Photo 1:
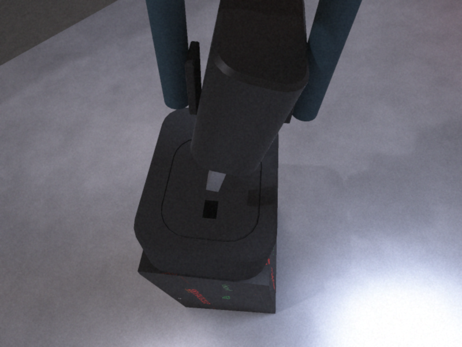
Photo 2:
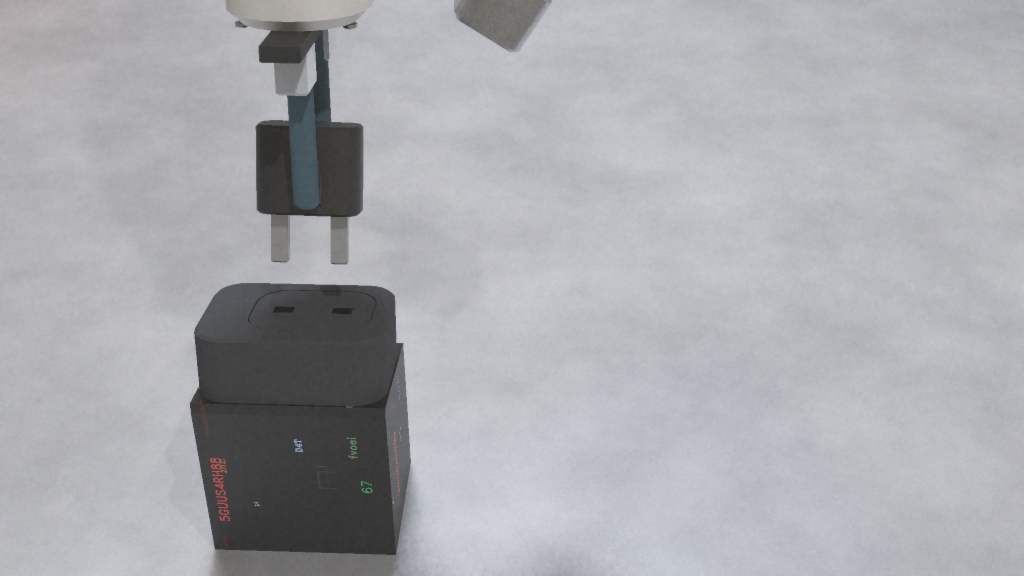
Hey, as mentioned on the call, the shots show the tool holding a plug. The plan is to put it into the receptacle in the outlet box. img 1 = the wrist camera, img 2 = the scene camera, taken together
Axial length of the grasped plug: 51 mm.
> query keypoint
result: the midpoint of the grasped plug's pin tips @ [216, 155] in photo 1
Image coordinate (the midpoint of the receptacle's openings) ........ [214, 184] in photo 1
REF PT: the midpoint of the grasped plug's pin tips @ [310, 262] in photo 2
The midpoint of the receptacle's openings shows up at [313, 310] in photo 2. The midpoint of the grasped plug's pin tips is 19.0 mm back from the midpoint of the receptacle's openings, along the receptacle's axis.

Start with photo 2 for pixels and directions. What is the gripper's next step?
Tilt the plug's rear end 3° left and 11° toward the camera, pivoting on its tip. Move the plug 1 mm toward the camera. Then push it straight in.
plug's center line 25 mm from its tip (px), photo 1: [234, 105]
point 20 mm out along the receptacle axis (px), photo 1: [213, 153]
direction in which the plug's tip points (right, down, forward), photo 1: [-0.23, 0.50, 0.84]
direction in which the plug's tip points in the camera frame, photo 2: [-0.03, 0.98, 0.22]
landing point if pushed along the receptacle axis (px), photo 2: [312, 309]
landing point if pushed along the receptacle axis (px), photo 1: [216, 183]

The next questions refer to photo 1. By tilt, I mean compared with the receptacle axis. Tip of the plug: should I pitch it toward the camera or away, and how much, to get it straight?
Toward, 2°

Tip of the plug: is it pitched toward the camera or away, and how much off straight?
Away, 2°
